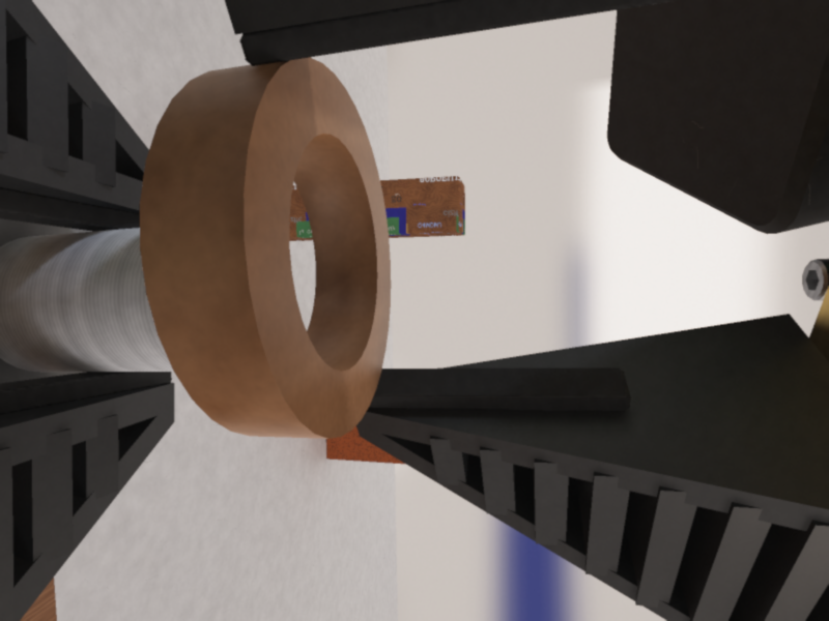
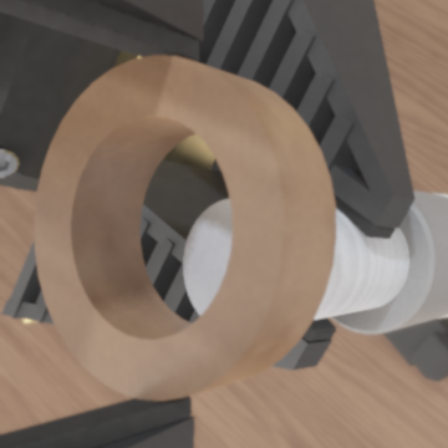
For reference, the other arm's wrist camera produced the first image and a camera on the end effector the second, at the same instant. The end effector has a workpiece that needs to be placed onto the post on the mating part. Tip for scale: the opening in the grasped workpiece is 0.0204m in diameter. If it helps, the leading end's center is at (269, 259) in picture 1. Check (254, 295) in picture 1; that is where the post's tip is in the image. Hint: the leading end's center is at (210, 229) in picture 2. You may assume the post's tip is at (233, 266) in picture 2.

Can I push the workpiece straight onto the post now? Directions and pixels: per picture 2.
No. Move the workpiece 3.9 mm toward the bottom of the picture. Then push it straight on.
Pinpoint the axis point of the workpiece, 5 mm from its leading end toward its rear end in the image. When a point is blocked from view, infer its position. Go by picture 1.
(320, 256)
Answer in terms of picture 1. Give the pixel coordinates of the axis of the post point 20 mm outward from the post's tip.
(457, 287)
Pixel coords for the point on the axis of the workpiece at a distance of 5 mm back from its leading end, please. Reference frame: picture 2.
(167, 228)
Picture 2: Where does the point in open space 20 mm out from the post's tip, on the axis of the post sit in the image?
(27, 277)
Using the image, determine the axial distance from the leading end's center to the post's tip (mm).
3.0 mm
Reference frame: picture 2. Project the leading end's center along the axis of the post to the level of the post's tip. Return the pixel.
(233, 229)
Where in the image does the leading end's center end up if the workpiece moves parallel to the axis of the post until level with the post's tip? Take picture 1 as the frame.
(239, 261)
